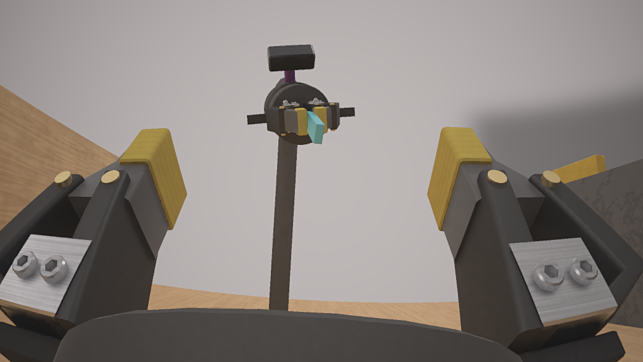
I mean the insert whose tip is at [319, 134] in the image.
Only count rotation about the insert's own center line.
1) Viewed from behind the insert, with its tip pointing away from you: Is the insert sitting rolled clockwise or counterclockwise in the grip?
counterclockwise
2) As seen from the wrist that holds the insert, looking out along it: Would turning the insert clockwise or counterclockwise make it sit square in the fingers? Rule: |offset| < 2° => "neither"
clockwise
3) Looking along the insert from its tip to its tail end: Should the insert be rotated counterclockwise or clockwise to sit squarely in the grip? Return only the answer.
counterclockwise
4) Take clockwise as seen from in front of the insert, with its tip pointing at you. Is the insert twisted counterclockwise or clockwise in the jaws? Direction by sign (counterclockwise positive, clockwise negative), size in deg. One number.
-10
